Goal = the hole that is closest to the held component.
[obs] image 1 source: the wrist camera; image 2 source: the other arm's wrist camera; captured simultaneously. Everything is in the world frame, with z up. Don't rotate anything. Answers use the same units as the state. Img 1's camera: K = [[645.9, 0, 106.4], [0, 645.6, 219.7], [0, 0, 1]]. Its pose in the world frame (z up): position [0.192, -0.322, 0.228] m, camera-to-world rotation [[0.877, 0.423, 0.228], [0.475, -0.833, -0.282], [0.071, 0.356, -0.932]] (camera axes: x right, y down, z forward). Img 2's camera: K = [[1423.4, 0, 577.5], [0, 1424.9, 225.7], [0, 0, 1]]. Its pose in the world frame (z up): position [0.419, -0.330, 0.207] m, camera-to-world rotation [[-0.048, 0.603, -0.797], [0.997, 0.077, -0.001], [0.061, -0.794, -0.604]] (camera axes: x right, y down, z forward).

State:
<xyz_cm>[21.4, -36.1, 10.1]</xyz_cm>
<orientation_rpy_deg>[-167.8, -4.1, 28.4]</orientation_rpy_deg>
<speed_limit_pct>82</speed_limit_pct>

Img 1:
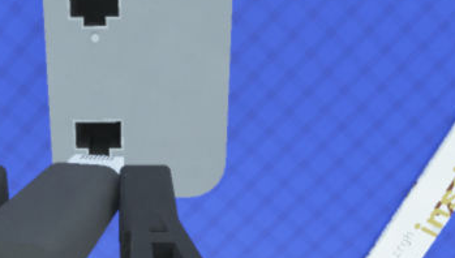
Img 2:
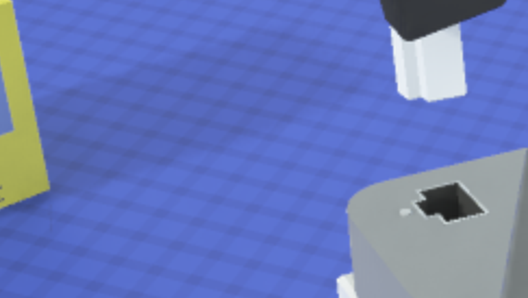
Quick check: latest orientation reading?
[-167.8, -4.1, 28.4]
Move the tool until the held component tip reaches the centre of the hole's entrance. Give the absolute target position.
[21.4, -35.8, 7.8]
